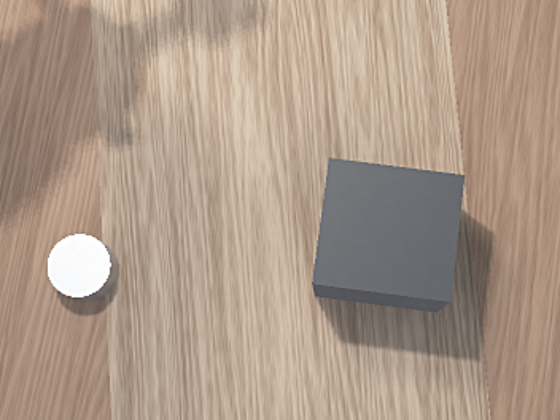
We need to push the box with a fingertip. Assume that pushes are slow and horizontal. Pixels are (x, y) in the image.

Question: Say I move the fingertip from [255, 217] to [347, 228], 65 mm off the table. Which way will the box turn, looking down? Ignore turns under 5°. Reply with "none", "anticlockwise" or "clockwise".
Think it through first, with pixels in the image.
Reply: In the image, it goes mostly right.
The center of mass is at [385, 239]. Projected to the push's height, it's at [388, 231].
The push's line passes through the center of mass.
Pushing right, through the center of mass, slides it with almost no turn.
Answer: none
